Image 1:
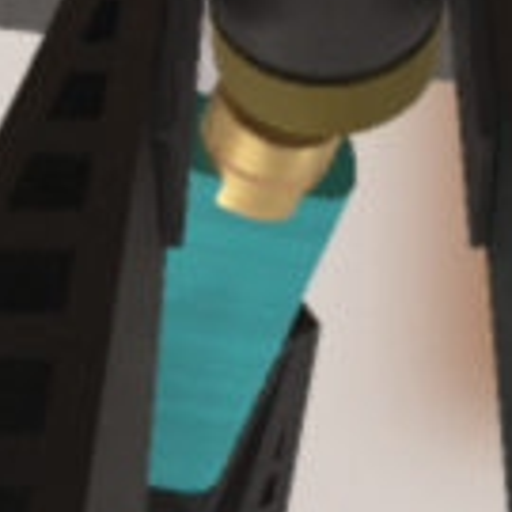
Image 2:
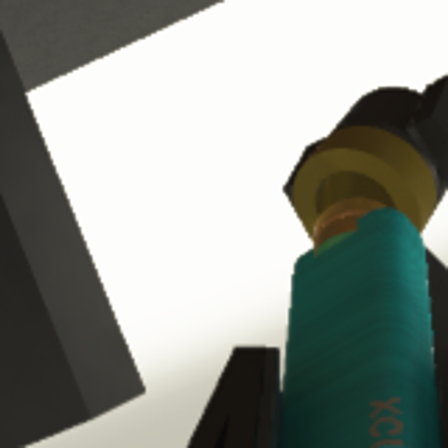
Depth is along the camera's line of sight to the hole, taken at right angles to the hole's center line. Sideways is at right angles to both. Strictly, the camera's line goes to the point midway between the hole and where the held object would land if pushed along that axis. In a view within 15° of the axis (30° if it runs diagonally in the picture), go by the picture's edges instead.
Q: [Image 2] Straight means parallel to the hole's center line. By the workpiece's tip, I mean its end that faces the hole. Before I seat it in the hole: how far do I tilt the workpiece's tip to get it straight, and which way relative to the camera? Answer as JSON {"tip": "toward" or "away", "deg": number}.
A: {"tip": "toward", "deg": 12}
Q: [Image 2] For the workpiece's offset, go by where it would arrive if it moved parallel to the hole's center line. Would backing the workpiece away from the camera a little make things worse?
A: No
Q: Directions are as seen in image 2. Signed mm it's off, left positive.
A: -2.5 mm
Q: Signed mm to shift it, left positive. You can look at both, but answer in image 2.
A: 2.5 mm
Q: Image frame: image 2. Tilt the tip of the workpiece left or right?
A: Right
